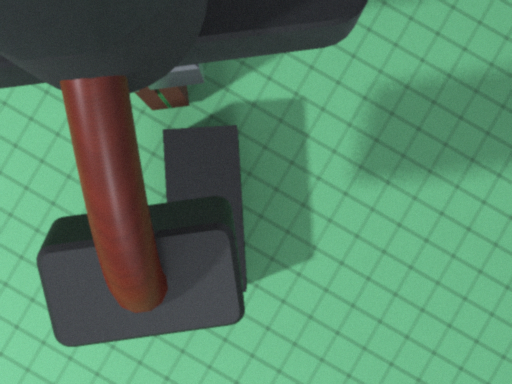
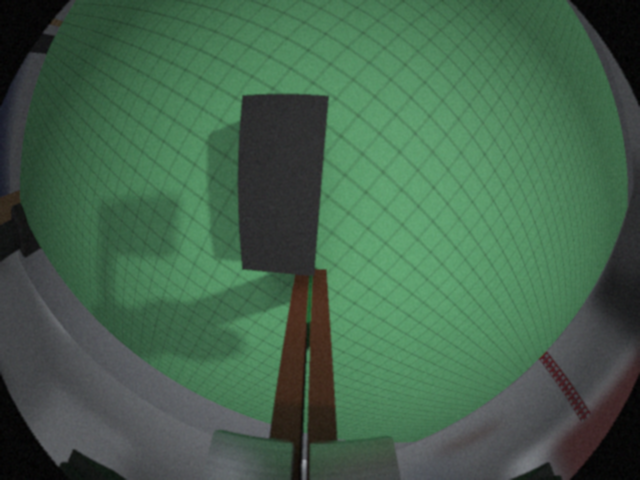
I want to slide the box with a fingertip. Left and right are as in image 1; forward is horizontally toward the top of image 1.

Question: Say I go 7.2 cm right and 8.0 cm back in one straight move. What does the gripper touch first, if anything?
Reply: The box
